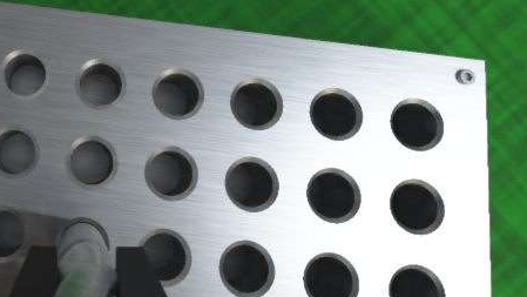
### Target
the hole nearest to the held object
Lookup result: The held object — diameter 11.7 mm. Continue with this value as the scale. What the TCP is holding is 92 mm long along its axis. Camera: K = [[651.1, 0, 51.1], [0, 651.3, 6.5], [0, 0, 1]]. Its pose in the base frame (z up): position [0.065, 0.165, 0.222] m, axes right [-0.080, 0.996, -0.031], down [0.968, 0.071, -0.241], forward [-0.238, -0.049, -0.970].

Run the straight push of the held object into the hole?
Yes. It's lined up and straight, so slide it straight in.

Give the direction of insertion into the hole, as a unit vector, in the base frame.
[0.00, 0.00, -1.00]

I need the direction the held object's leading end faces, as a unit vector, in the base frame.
[0.00, 0.00, -1.00]

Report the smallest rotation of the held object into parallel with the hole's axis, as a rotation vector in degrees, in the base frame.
[0, 0, 0]
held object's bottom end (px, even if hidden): [82, 245]
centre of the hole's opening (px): [82, 245]
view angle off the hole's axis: 6 deg
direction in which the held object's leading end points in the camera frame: [0.03, 0.24, 0.97]

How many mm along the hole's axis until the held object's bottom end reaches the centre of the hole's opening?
Hard to tell from nearly end-on: roughly 0 to 10 mm. A look from the side would settle it.
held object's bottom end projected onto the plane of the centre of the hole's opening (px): [82, 244]
